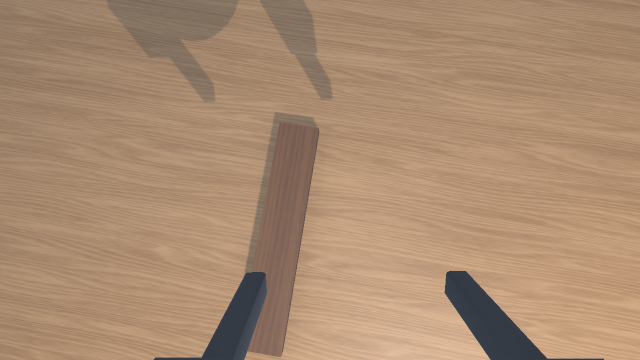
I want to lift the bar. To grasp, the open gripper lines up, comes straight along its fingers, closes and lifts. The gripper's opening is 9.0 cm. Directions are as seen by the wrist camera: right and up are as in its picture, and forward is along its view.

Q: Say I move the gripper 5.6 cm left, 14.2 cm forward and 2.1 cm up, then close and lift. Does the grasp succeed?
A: Yes.

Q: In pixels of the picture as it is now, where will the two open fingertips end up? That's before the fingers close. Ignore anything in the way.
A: (238, 211) and (326, 210)

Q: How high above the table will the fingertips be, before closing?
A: 0.7 cm

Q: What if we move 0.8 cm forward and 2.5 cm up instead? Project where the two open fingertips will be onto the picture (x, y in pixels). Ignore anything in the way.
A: (269, 230) and (438, 229)

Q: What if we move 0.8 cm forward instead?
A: (268, 278) and (437, 277)

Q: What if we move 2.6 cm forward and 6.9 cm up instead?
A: (274, 153) and (425, 150)

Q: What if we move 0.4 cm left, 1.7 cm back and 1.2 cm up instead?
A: (251, 271) and (454, 270)

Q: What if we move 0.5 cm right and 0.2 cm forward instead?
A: (277, 282) and (453, 281)

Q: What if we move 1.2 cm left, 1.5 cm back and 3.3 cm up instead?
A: (234, 222) and (433, 220)

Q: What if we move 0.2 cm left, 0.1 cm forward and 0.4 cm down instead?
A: (263, 290) and (440, 290)

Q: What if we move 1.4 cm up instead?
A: (266, 255) and (445, 254)
